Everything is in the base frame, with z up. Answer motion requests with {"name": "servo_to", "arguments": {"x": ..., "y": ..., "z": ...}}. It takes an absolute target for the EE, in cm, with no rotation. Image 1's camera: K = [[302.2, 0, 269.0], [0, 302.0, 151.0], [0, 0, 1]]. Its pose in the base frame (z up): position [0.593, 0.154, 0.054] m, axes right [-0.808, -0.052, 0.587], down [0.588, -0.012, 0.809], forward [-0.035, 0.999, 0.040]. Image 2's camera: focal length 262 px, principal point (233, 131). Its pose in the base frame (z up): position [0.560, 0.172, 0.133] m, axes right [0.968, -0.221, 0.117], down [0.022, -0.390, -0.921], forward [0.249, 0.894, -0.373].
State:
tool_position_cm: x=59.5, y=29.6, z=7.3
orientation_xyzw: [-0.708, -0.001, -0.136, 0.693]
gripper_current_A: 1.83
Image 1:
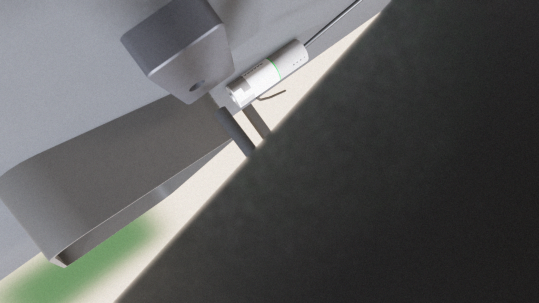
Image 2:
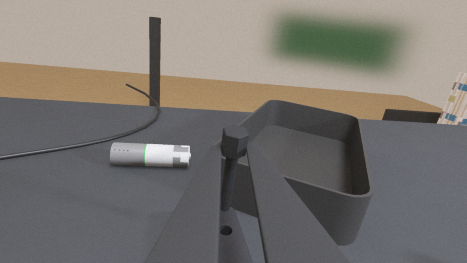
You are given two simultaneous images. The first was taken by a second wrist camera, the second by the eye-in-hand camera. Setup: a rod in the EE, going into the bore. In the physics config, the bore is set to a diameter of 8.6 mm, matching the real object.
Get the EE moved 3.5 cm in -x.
{"name": "servo_to", "arguments": {"x": 56.0, "y": 29.6, "z": 7.3}}
